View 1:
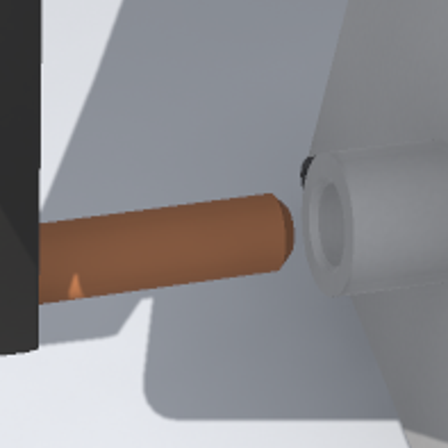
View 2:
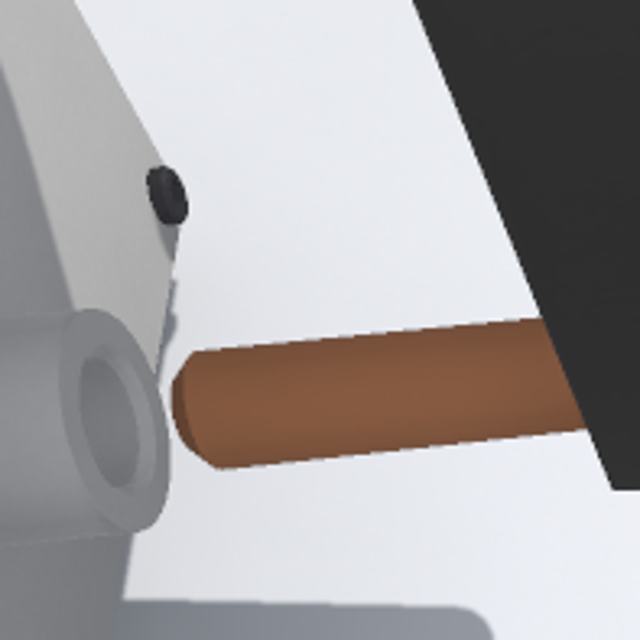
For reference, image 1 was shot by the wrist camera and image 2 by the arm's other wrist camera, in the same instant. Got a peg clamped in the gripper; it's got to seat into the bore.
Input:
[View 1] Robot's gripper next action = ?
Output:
It's lined up and straight, so guide it straight in.
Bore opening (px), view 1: (325, 226)
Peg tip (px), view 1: (285, 230)
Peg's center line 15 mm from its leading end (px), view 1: (163, 247)
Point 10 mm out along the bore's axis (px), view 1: (245, 236)
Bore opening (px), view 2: (119, 421)
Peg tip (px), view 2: (187, 413)
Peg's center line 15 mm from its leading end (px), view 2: (388, 392)
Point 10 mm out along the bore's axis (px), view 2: (255, 408)
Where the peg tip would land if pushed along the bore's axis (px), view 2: (118, 419)
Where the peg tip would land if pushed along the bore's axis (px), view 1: (326, 225)
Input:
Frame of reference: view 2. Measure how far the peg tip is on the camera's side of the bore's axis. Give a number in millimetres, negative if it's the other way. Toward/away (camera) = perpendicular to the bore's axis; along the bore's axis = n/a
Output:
+0.1
